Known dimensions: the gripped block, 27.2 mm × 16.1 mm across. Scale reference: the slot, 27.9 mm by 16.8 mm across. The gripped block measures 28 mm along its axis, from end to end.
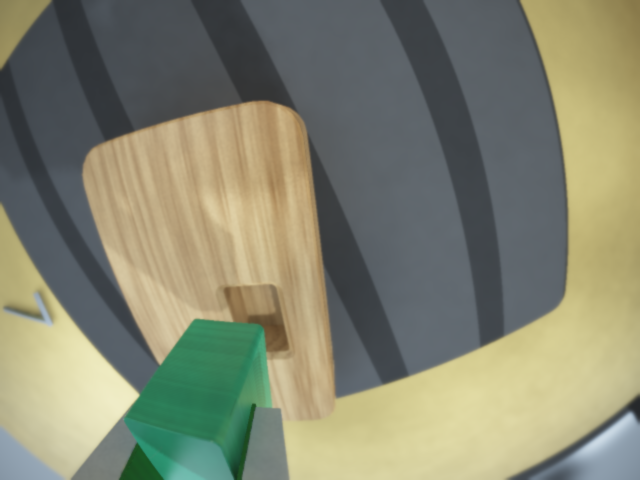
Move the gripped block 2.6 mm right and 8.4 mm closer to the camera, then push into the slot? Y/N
No. That move goes the wrong way. Swing the gripped block's rear end 5 degrees right and 5 degrees farther from the camera, pivoting on its leading end. Turn it 6 degrees counterclockwise, as seen from its rear end. Shift the gripped block 2.6 mm right and 8.4 mm farther from the camera. Then slide it straight in.
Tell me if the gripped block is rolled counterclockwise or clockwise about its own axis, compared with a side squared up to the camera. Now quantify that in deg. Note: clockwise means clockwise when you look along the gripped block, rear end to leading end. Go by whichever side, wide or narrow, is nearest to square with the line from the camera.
24 degrees counterclockwise
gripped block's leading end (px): (234, 369)
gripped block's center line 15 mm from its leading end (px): (214, 418)
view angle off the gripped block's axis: 47 degrees
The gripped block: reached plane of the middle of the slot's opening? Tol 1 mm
no
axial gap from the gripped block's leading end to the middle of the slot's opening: 26.3 mm
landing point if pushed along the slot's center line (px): (254, 303)
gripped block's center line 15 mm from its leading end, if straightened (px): (219, 423)
